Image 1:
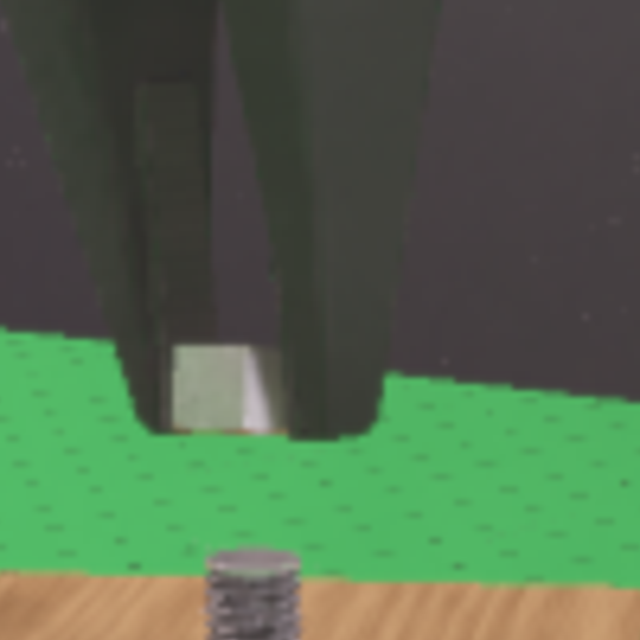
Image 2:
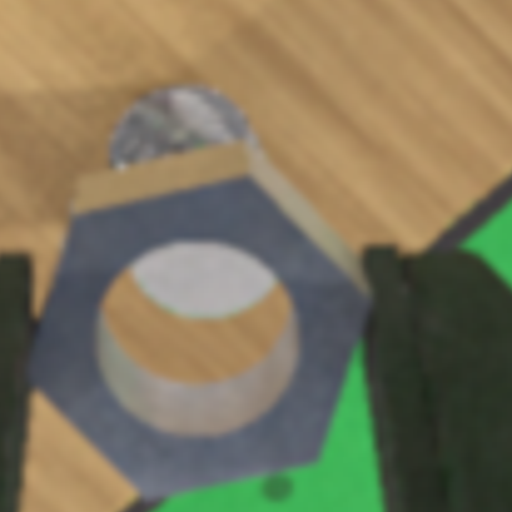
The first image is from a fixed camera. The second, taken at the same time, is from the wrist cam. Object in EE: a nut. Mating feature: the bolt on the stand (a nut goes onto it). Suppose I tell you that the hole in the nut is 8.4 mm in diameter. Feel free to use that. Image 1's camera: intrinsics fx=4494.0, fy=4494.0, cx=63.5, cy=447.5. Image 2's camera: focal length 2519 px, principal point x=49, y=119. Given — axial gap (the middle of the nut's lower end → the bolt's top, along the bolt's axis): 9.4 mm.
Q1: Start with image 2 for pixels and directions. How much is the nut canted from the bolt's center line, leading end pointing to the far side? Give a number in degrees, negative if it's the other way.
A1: 11
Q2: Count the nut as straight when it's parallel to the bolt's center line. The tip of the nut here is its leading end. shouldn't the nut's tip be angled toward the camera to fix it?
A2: yes
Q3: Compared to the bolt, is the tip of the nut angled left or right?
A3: Right.
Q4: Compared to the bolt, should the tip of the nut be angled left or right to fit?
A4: Left.
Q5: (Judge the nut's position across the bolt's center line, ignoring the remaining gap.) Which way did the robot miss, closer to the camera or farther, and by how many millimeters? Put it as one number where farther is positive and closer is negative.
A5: -3 mm
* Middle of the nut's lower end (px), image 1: x=258, y=435
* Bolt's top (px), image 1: x=252, y=557
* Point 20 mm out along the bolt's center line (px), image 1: x=249, y=308
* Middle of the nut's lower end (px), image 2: x=196, y=293
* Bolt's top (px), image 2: x=210, y=248
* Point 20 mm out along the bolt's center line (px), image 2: x=271, y=455
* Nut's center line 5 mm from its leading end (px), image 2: x=196, y=327
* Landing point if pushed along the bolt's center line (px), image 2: x=172, y=208
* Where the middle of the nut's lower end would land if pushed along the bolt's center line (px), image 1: x=260, y=550
